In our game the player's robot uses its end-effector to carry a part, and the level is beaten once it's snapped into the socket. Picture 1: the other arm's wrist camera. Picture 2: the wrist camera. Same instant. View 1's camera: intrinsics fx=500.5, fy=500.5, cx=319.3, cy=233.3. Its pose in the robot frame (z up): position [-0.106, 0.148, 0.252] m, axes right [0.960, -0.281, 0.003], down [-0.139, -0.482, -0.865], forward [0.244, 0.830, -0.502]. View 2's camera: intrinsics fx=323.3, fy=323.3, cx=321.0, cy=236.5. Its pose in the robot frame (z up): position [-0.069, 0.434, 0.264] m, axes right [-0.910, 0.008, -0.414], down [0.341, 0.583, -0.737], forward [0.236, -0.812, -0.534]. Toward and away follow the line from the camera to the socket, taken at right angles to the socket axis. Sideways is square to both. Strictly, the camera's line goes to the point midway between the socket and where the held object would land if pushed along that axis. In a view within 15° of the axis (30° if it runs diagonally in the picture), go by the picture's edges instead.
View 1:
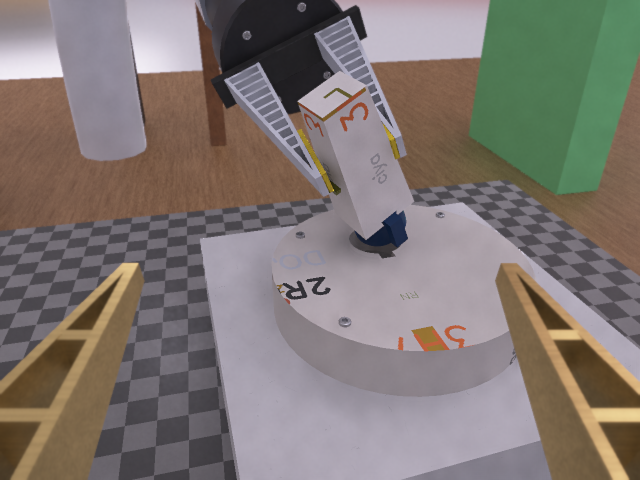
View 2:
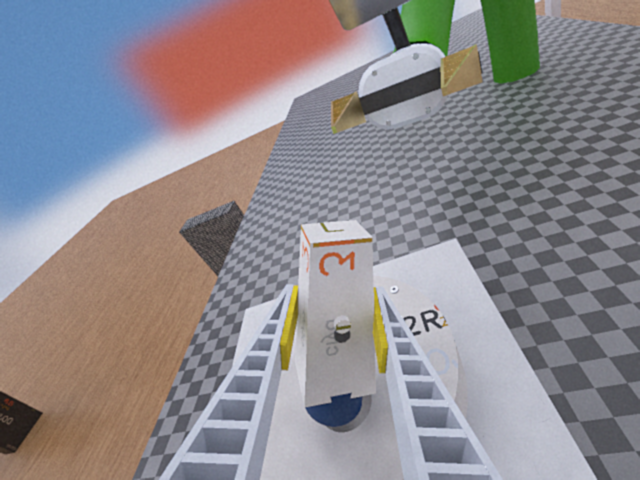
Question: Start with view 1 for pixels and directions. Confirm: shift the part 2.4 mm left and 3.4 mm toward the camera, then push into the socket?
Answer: Not yet. Tilt the part's rear end 16° right and 23° away from the camera, pivoting on its tip. Twist it 15° clockwise, as seen from its rear end. Then make that move, and guide it straight in.
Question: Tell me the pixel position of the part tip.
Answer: [380, 226]
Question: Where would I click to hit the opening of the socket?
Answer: [375, 239]
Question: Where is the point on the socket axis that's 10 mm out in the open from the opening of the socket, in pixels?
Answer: [376, 222]
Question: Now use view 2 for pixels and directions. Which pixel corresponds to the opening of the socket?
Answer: [344, 401]
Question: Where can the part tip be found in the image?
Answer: [332, 401]
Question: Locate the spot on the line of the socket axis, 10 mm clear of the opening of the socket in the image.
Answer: [336, 391]
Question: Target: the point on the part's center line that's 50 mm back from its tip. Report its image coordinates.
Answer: [333, 311]
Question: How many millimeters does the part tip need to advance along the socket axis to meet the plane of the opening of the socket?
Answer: 6.1 mm
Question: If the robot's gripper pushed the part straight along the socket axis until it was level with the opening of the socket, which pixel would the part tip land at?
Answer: [337, 407]
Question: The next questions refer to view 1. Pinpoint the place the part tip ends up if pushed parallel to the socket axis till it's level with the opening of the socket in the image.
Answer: [380, 236]
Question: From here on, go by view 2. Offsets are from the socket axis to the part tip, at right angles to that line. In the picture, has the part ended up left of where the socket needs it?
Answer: Yes
